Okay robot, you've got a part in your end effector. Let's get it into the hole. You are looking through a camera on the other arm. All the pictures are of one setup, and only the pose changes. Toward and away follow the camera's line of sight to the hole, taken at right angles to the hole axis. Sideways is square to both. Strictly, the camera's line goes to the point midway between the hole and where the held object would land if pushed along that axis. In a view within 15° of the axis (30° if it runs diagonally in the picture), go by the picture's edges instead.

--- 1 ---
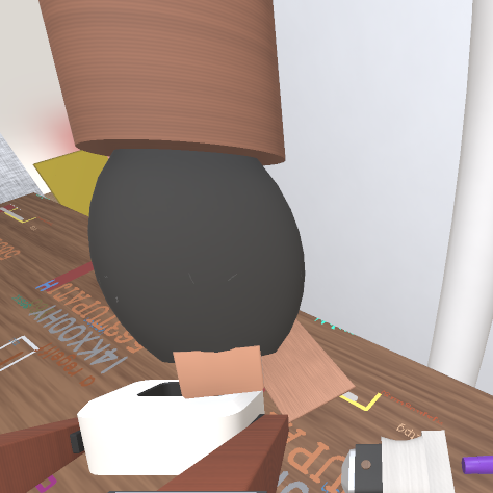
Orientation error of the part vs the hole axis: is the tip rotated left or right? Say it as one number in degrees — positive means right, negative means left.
+3
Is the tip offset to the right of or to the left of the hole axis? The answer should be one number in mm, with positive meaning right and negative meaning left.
+8.0
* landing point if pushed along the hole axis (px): (226, 391)

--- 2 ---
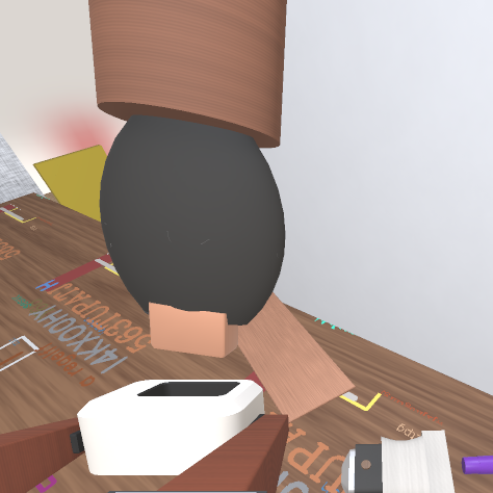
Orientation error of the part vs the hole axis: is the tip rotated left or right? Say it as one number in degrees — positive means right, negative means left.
-5
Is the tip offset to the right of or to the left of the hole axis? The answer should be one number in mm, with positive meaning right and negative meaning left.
+2.4
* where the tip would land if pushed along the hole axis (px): (201, 383)

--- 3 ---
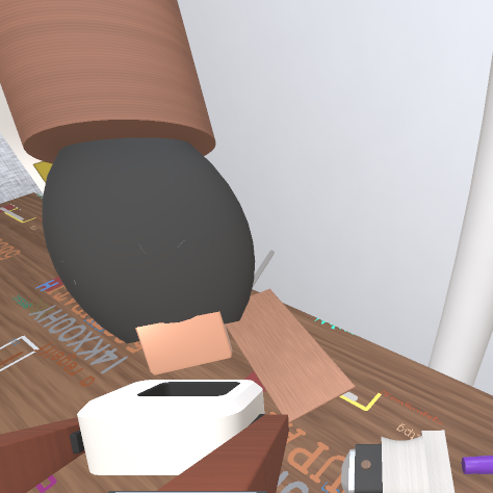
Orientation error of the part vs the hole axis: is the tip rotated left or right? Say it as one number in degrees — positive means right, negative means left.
+9
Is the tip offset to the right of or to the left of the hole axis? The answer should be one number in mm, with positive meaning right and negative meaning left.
+1.7
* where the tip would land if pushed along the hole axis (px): (198, 388)

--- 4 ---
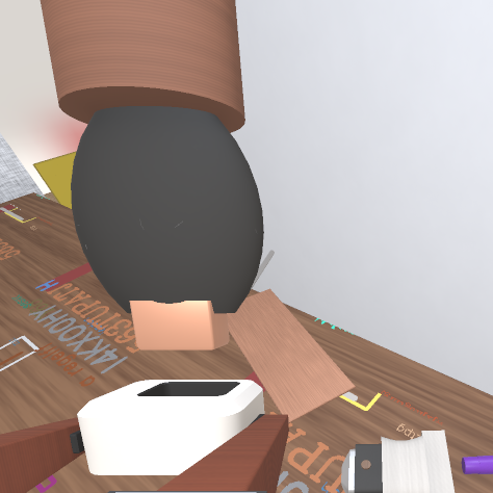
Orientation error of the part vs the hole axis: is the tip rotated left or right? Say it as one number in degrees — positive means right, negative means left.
0
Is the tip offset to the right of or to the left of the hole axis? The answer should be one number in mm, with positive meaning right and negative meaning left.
0.0
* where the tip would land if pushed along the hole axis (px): (191, 388)

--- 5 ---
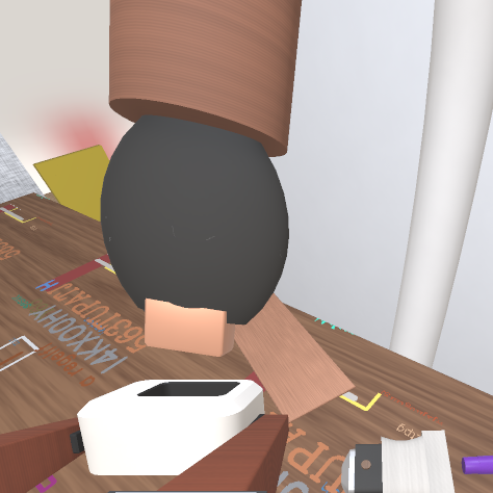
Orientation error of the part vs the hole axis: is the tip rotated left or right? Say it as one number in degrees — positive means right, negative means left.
-9
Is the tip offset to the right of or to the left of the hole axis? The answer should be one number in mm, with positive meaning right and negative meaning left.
+1.1
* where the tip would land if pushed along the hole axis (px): (196, 385)

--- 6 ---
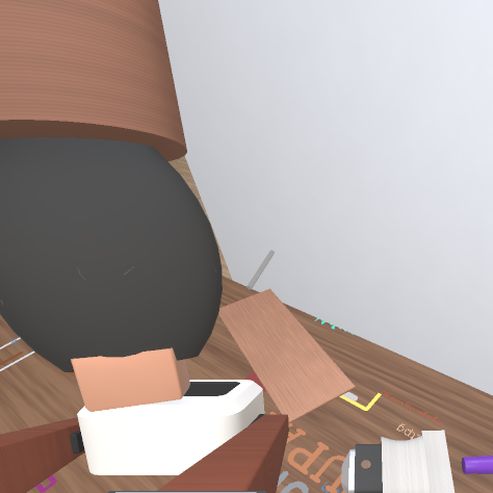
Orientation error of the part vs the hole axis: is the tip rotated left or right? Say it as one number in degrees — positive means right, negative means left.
+4
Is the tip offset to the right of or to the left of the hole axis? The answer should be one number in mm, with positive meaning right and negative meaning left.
-10.3
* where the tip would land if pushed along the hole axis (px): (144, 402)
